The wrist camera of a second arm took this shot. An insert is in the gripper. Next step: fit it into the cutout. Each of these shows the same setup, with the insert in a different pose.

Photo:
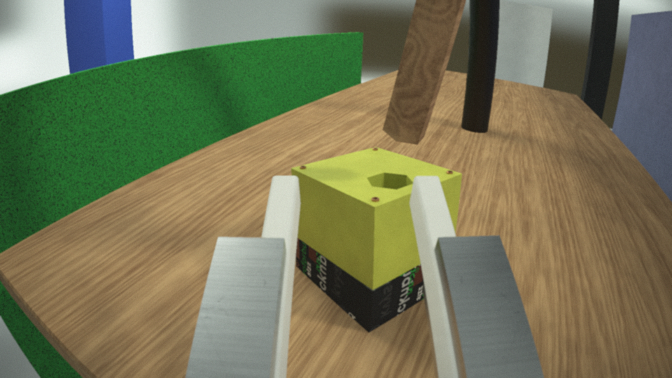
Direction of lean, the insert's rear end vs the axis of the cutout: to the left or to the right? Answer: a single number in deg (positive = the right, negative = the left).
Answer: 13.7

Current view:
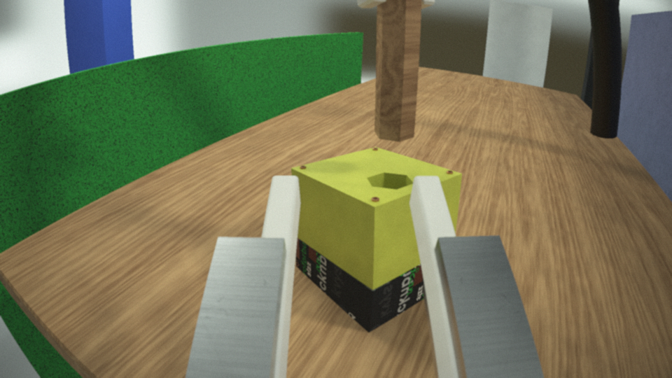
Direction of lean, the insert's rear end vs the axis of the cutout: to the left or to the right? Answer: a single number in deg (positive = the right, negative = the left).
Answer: 2.0
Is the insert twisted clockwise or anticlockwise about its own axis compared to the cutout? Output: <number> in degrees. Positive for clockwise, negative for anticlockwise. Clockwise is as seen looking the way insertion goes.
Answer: -0.4
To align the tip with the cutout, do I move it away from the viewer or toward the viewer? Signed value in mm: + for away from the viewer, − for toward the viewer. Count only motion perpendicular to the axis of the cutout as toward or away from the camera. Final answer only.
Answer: -14.9

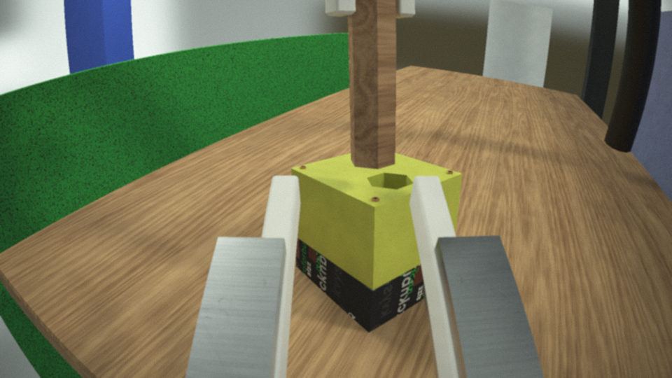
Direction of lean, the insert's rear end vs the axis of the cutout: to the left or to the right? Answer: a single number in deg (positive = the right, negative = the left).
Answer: 0.0
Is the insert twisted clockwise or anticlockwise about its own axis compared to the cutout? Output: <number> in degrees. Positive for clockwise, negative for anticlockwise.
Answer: -0.2
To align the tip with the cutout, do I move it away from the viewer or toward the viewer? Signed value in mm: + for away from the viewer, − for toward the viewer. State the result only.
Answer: 14.9

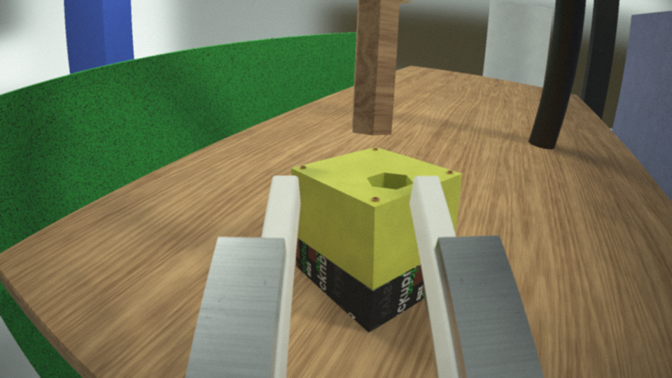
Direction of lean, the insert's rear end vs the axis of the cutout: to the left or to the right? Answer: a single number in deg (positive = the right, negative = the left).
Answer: 3.6
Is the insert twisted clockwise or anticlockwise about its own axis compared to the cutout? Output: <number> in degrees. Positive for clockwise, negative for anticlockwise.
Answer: 7.4
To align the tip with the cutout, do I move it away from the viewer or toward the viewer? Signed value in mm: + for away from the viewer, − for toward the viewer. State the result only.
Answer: -1.0

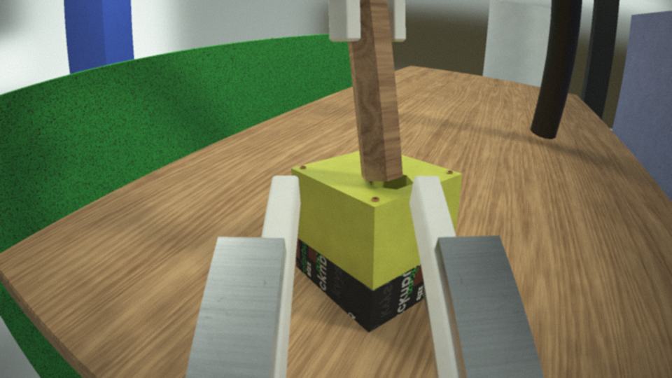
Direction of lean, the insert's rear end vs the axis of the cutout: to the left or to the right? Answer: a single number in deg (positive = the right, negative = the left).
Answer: -5.4
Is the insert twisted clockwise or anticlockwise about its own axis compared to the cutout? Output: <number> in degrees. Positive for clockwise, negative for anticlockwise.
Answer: 0.0
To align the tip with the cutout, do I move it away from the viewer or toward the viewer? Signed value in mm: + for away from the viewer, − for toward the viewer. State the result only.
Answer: 4.3

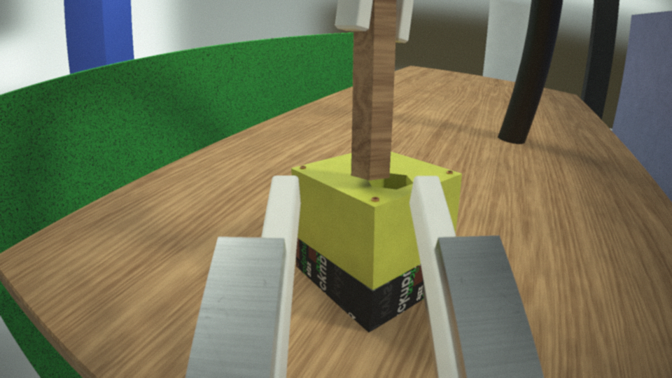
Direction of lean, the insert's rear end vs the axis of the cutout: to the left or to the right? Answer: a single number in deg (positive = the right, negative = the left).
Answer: 2.0
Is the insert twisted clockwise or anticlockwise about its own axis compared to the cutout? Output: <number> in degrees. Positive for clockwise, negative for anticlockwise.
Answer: 15.1
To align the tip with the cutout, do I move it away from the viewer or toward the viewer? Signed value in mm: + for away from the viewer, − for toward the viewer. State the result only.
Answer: 4.8

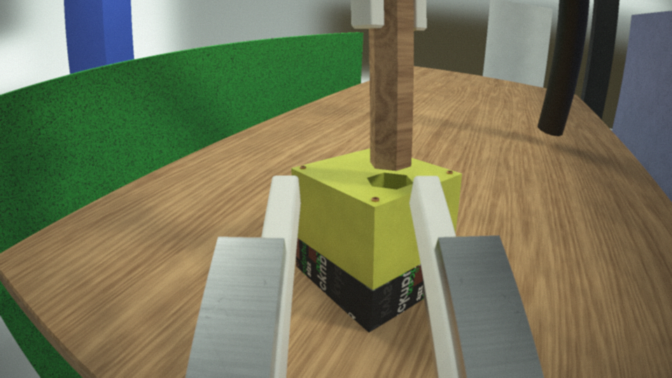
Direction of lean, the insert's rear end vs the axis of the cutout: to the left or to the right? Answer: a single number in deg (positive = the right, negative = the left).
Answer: 0.0
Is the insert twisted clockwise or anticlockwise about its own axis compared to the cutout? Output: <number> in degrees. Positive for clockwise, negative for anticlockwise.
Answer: 0.0
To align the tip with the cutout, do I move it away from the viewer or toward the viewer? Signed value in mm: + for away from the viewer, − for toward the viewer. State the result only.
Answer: 0.0

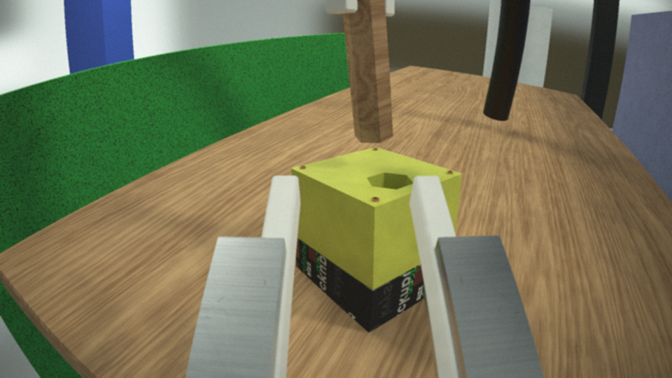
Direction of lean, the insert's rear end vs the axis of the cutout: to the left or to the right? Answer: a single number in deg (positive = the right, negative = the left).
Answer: -3.5
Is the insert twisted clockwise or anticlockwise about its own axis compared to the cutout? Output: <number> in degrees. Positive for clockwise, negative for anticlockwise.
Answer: -7.1
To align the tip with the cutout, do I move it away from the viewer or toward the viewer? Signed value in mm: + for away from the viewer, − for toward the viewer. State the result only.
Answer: -25.1
